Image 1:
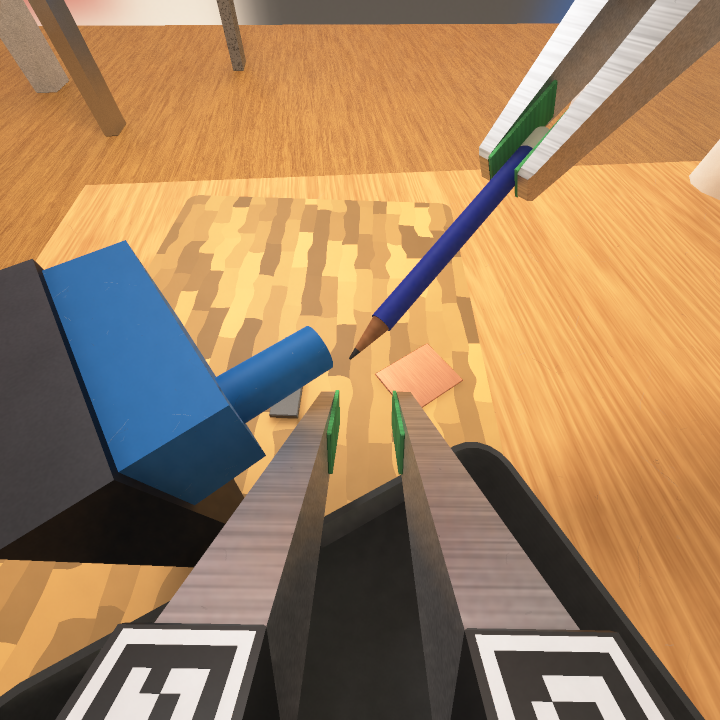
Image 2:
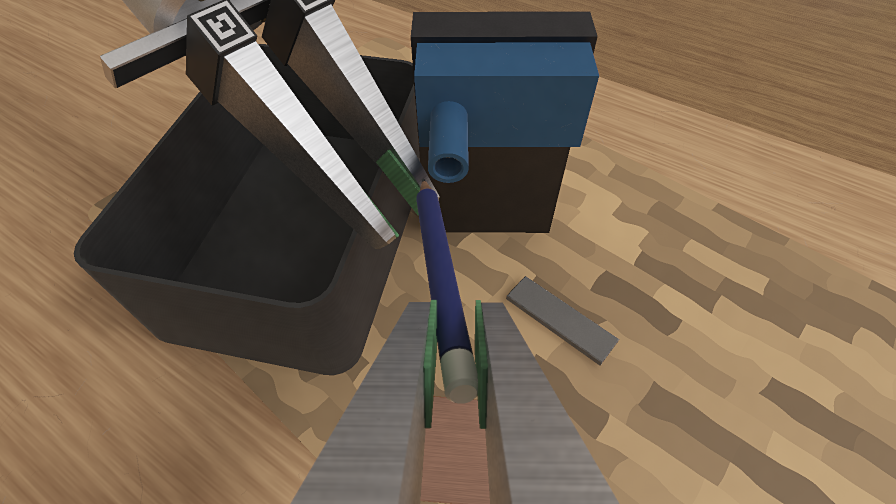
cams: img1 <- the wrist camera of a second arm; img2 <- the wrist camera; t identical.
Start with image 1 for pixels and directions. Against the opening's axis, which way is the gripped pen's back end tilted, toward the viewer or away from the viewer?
toward
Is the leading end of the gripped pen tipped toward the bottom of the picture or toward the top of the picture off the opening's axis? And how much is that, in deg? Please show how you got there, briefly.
Leading end at [349, 359]
50 mm back along its center line: [441, 253]
If it were straight, that would be at [450, 294]
The difference has a component of 38.6 px toward the top of the picture
At about 2.67 px/mm, that's 38.6 / 2.67 = 14.5 mm
Its back end leans asin(14.5 / 50) = 17° that way, so its leading end points toward the bottom of the picture
=> down, 17°
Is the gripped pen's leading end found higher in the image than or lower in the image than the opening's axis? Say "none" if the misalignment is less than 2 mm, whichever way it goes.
lower
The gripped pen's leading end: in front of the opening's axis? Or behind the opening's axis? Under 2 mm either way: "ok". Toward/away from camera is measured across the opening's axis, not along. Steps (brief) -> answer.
Image 1: leading end at [349, 359], opening at [318, 347]
Image 2: leading end at [423, 179], opening at [448, 168]
Let g be the gap along the axis, d the offset away from image 1's camera, and s the offset downward in image 1
s ≈ 9.0 mm
In image 1 it looks 6.8 mm out along the axis: 0.96 g - 0.27 d + 0.01 s = 6.8
In image 2 it looks 4.6 mm out along the axis: 0.7 g + 0.61 d + 0.38 s = 4.6
Solving: g = 5.7 mm, d = -4.6 mm
=> in front
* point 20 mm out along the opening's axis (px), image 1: [364, 320]
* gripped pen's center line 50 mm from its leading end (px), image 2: [435, 245]
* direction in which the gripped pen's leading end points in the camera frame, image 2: [-0.12, -0.55, 0.83]
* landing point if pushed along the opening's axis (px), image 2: [424, 169]
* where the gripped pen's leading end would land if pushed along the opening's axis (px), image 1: [336, 367]
